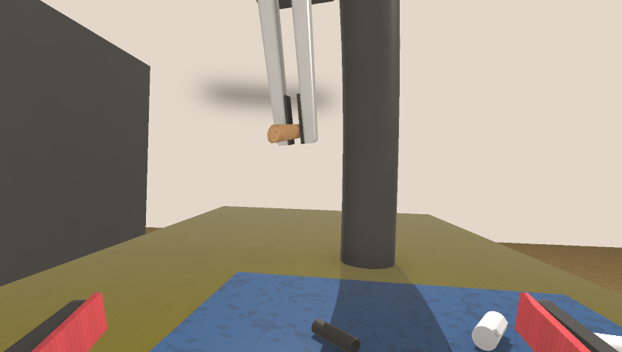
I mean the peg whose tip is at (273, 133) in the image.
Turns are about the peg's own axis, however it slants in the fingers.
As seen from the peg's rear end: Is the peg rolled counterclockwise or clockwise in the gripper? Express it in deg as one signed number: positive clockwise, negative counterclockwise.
-20.0
